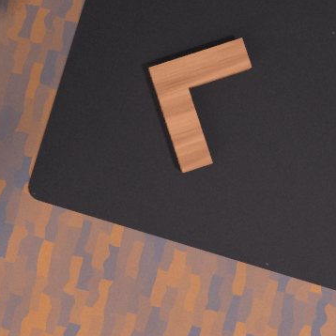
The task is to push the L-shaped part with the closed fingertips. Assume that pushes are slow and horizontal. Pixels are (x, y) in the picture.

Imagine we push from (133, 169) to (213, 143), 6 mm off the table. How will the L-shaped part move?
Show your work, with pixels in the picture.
In the picture, it goes mostly right.
The center of mass is at (192, 96).
The push's line passes below the center of mass.
Pushing right, below the center of mass, turns it counterclockwise.
Answer: It slides, and turns counterclockwise by about 40° (seen from above).
